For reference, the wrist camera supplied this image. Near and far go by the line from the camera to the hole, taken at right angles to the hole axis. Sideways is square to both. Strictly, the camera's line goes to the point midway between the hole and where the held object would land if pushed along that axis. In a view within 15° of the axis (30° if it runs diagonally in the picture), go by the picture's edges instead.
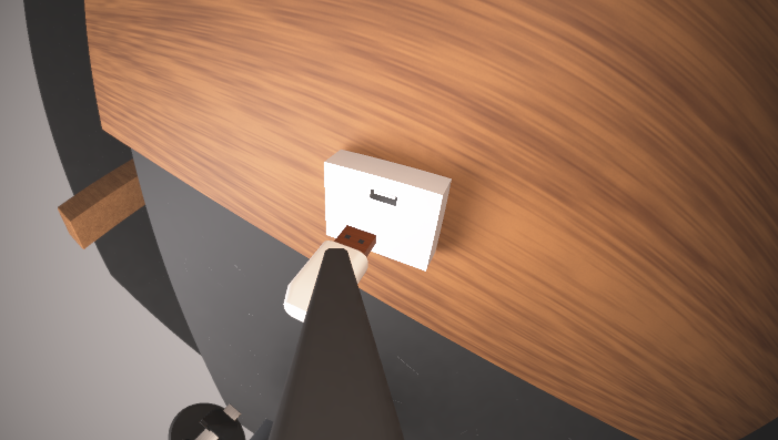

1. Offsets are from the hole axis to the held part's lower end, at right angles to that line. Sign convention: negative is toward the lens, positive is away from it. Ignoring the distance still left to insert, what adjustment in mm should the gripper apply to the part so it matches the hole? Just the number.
1
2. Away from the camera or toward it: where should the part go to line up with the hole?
Away from it
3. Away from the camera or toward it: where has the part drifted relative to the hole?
Toward it
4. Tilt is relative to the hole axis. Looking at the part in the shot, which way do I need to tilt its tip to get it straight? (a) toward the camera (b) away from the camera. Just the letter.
b
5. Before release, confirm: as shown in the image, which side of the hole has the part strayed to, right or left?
Right
